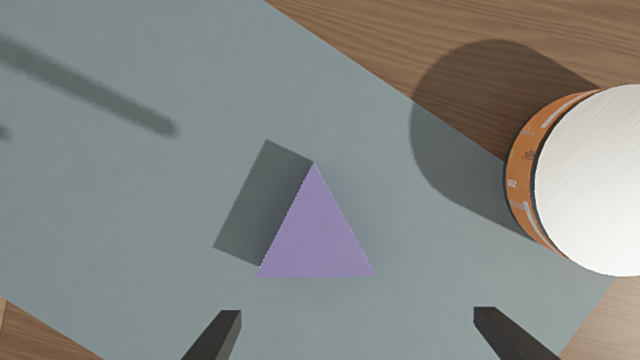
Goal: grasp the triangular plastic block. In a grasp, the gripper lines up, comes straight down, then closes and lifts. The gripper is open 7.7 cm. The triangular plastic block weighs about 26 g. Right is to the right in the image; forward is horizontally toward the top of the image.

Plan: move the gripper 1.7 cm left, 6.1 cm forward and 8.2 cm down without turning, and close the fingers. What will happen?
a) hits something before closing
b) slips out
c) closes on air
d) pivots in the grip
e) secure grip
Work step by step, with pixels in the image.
Open fingertips: (237, 133) and (388, 130)
Their height above the table: 0.5 cm
Way in: clear.
Between the pads: nothing. They close 1.2 cm to the side of it.
Answer: c
